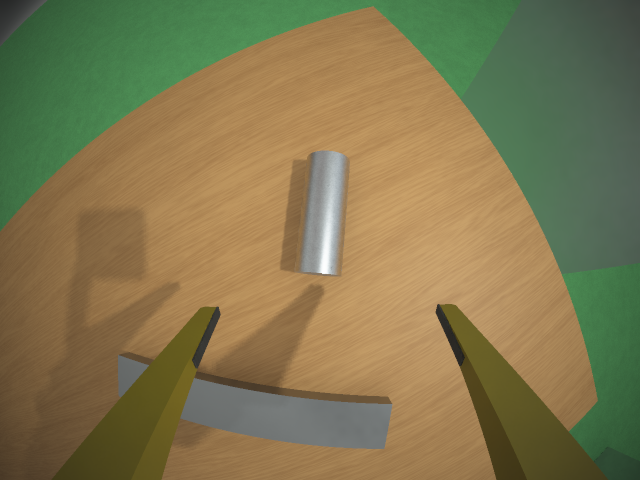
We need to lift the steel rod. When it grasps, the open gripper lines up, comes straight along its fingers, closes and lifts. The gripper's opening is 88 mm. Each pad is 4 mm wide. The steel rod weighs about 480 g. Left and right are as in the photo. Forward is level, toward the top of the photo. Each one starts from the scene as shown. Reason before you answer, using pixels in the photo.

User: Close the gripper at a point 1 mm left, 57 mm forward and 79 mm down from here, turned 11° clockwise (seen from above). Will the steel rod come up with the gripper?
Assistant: Open fingertips: (263, 208) and (389, 230)
Their height above the table: 16 mm
Way in: clear.
The fingers overlap it by 19 mm from their tips.
Width at the pads: 31 mm
Once gripped, the pads press on it about 5° from head-on.
Weight: about 480 g
Center of mass: (323, 214)
The pads can hold that.
Answer: Yes

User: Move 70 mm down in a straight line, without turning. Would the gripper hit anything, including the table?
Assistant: Path of the gripper's tip: (328, 312) to (328, 304)
Height above the table: 95 mm to 25 mm
Nothing is in the way.
Answer: No.

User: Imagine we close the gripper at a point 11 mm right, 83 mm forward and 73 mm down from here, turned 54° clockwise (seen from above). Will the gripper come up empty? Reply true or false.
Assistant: Open fingertips: (306, 135) and (384, 230)
Their height above the table: 22 mm
Way in: clear.
The fingers overlap it by 13 mm from their tips.
They meet a corner or a slope.
That's too steep for friction to hold.
Answer: true

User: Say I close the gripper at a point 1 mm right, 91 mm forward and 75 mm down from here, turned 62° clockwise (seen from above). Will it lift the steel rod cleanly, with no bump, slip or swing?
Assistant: Open fingertips: (300, 124) and (360, 224)
Their height above the table: 20 mm
Way in: clear.
The fingers overlap it by 15 mm from their tips.
They meet a corner or a slope.
That's too steep for friction to hold.
Answer: No

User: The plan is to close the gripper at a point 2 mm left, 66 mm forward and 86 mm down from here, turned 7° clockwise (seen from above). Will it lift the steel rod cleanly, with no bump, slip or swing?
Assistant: Open fingertips: (264, 203) and (386, 215)
Their height above the table: 9 mm
Way in: clear.
The fingers overlap it by 28 mm from their tips.
Width at the pads: 30 mm
Once gripped, the pads press on it head-on.
Weight: about 480 g
Center of mass: (323, 214)
The pads can hold that.
Answer: Yes

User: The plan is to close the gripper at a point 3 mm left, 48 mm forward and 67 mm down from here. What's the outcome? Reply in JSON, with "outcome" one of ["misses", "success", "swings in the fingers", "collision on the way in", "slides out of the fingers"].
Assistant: Open fingertips: (254, 229) and (391, 227)
Their height above the table: 28 mm
Way in: clear.
The fingers overlap it by 6 mm from their tips.
They meet a corner or a slope.
That's too steep for friction to hold.
Answer: {"outcome": "slides out of the fingers"}
